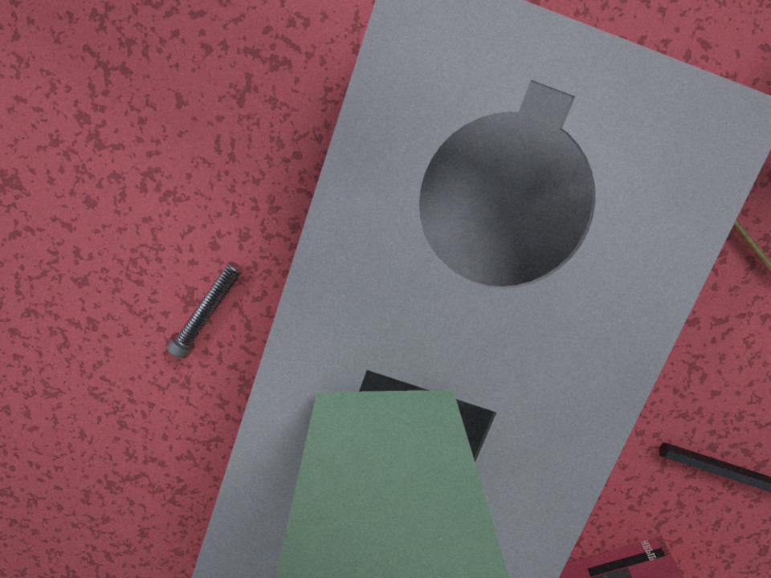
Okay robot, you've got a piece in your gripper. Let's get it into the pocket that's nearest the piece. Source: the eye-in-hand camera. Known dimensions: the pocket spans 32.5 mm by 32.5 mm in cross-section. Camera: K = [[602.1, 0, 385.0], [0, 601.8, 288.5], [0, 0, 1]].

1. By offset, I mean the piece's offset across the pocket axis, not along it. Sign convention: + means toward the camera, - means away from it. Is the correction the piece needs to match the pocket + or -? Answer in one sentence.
The correction is -.

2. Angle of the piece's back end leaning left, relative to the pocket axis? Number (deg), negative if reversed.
-1

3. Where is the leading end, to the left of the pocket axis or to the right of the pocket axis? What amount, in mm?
5.5 mm left

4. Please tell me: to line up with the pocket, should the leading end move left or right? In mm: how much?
5.5 mm right

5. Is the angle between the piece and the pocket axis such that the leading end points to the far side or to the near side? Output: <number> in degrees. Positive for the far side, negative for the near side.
-1

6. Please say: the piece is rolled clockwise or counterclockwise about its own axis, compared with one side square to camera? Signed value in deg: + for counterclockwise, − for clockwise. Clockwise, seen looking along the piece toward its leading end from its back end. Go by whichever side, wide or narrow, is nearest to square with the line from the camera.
-1

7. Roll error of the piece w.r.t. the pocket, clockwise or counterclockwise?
counterclockwise

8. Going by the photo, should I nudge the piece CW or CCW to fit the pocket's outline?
Nudge it 20° CW.

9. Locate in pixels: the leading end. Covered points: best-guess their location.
[385, 450]

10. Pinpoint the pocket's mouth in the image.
[408, 450]

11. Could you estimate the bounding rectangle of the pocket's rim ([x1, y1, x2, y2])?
[323, 369, 496, 525]

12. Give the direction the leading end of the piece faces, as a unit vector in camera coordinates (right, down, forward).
[-0.02, -0.26, 0.97]

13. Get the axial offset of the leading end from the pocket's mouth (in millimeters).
1.8

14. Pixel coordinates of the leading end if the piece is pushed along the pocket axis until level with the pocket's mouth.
[385, 447]

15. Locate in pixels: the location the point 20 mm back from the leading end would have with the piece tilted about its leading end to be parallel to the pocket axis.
[385, 499]
